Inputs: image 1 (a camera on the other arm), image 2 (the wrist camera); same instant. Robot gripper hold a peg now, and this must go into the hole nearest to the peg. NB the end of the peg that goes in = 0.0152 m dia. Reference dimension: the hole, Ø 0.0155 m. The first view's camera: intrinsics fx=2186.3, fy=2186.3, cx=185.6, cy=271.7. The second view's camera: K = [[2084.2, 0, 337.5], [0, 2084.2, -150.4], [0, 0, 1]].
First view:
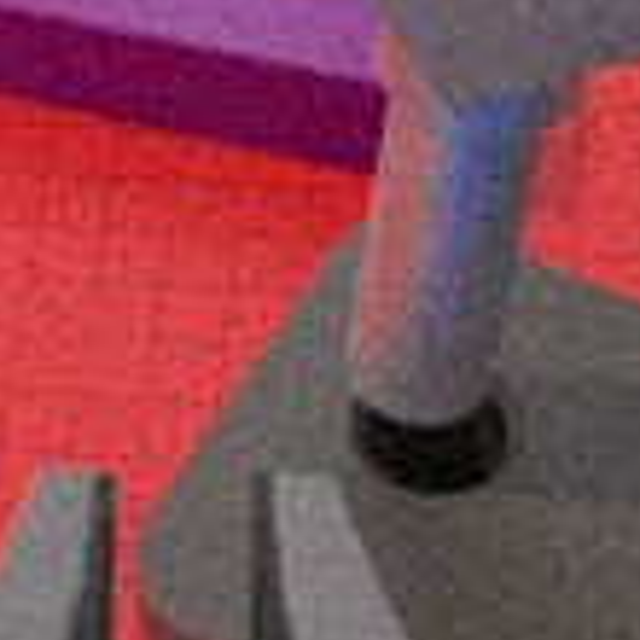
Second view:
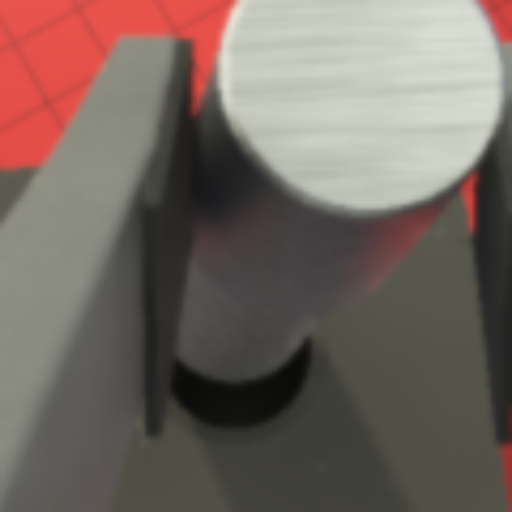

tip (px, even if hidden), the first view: [416, 377]
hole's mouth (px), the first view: [437, 424]
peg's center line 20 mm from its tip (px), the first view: [444, 240]
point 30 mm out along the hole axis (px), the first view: [455, 248]
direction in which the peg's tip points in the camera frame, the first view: [-0.06, 0.71, 0.71]
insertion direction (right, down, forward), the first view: [0.03, 0.61, 0.79]
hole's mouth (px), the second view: [235, 348]
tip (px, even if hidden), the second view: [232, 305]
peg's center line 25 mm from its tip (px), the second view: [266, 246]
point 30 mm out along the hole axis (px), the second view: [222, 282]
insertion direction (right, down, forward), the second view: [-0.01, 0.41, 0.91]
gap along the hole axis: 6.3 mm
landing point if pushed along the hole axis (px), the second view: [234, 319]
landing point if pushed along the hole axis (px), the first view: [413, 411]
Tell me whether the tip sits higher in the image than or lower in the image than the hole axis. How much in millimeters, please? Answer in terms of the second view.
higher, 3.0 mm
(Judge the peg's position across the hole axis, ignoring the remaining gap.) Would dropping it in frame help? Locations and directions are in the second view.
Yes
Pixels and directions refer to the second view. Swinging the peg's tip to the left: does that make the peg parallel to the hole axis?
no
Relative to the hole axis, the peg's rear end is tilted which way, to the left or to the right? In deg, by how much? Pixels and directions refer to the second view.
right, 9°
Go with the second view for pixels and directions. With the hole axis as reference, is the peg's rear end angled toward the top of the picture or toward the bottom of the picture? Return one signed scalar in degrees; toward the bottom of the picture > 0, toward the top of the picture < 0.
0
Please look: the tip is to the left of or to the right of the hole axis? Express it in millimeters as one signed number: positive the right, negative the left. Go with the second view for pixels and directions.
-0.1
